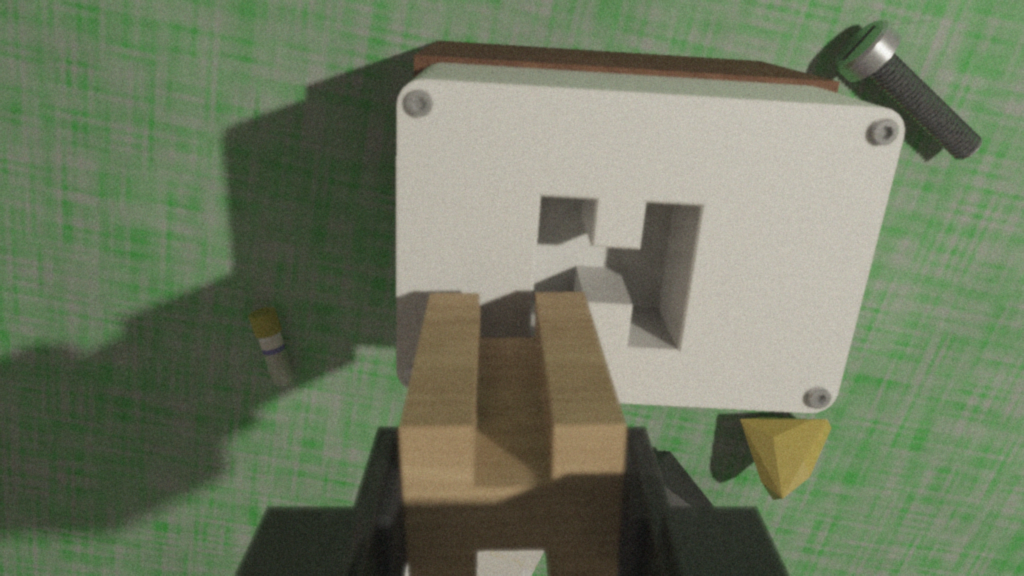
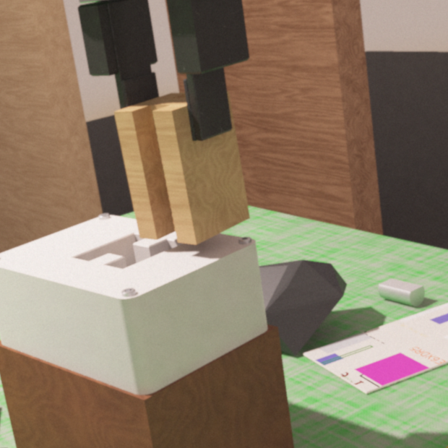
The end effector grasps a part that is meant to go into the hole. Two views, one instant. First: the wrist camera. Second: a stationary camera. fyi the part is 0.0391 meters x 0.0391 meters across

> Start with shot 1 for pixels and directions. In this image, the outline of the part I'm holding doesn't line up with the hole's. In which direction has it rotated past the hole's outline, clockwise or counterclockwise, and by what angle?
Counterclockwise, 3°.

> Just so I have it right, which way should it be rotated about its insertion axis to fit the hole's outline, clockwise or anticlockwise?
Clockwise

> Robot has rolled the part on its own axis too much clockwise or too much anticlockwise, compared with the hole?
anticlockwise

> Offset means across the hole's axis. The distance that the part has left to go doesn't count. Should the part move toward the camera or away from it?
toward

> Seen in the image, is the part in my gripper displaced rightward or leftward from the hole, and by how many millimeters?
Leftward, 30.3 mm

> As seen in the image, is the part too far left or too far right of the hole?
Too far left

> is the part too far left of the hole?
yes
